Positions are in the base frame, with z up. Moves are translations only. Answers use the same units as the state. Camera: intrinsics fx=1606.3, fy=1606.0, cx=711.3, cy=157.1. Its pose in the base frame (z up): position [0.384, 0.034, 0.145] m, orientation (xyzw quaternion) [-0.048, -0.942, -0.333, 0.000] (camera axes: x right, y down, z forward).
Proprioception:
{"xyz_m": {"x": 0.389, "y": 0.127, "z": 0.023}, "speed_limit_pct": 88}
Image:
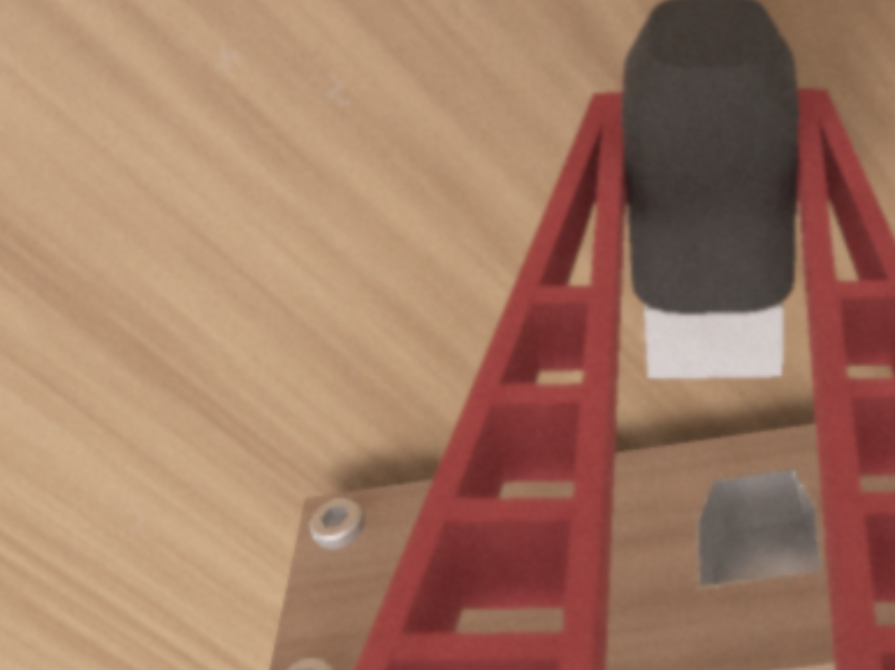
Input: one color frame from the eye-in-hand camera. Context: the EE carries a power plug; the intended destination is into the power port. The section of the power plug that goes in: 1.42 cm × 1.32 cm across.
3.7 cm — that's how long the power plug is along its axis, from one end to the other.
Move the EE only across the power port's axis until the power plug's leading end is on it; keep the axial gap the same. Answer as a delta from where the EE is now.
{"x": 0.001, "y": 0.000, "z": -0.003}
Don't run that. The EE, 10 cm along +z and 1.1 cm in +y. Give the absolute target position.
{"x": 0.389, "y": 0.138, "z": 0.123}
